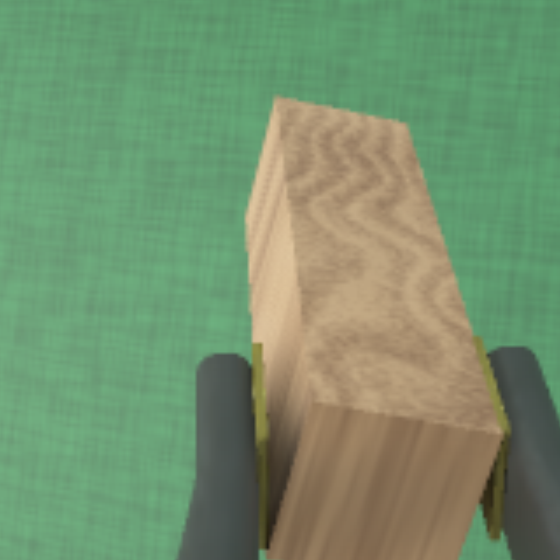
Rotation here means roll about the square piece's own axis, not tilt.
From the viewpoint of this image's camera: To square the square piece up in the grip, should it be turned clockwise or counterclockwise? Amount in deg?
Counterclockwise, 13.4 degrees

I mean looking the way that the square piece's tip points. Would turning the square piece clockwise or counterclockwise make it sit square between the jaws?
Counterclockwise

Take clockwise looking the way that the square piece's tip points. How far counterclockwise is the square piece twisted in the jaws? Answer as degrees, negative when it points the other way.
-13.4

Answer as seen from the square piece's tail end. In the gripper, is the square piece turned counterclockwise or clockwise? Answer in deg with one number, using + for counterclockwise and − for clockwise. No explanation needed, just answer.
-13.4
